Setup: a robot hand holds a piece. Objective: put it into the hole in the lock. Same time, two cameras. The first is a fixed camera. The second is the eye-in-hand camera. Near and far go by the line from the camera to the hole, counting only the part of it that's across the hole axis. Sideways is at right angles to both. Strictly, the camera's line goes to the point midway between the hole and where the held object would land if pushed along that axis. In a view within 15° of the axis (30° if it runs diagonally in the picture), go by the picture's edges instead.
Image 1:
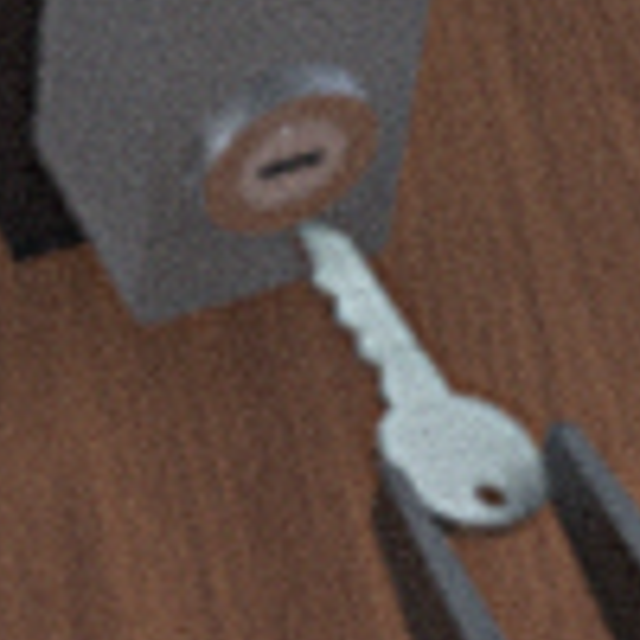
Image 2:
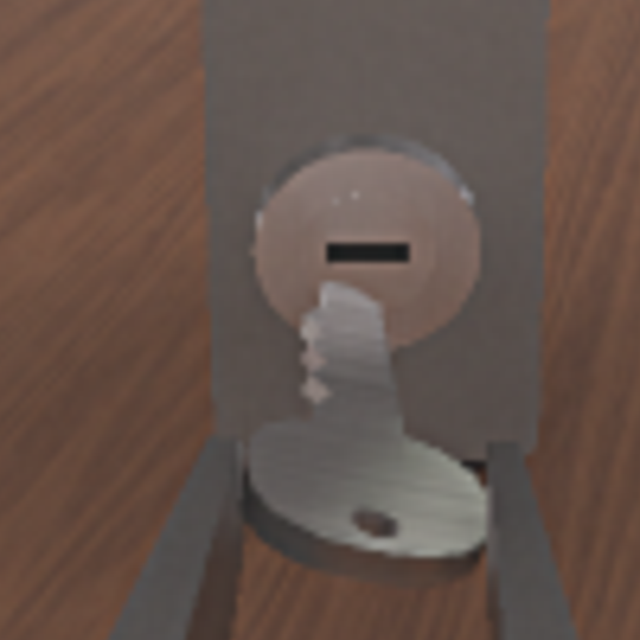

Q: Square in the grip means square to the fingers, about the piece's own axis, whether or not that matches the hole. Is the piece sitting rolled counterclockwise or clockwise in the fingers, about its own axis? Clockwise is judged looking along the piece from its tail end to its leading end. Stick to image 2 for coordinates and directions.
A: clockwise
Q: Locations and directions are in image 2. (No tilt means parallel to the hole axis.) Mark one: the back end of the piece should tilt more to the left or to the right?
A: left
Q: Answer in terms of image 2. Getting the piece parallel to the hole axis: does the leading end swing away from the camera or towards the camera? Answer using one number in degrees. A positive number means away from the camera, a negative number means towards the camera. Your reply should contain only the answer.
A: +0.2
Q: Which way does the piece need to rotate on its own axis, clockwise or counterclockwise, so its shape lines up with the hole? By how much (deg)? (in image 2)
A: counterclockwise, 15.3°
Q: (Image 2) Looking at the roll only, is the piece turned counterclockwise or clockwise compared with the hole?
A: clockwise
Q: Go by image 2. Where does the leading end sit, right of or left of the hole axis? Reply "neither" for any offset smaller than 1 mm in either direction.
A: left
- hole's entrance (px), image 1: (291, 164)
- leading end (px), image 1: (302, 230)
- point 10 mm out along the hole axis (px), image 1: (326, 221)
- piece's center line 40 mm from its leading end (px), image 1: (461, 469)
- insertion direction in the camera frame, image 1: [-0.36, -0.77, 0.53]
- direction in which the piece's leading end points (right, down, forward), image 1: [-0.40, -0.76, 0.52]
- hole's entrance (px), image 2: (367, 253)
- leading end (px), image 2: (334, 292)
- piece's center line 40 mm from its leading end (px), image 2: (364, 502)
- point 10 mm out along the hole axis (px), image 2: (371, 293)
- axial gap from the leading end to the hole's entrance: 0.0107 m
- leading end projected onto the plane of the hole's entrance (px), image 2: (332, 249)
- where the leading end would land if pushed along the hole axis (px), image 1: (264, 169)
